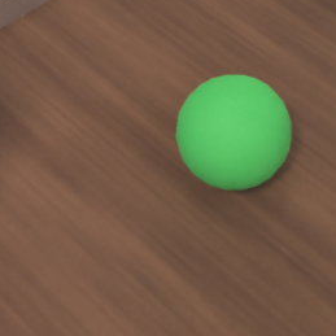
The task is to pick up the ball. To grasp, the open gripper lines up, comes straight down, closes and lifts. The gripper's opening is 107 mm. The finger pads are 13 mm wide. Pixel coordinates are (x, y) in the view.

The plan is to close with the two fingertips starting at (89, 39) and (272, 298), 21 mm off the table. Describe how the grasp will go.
A finger catches its edge, and pushes it aside.
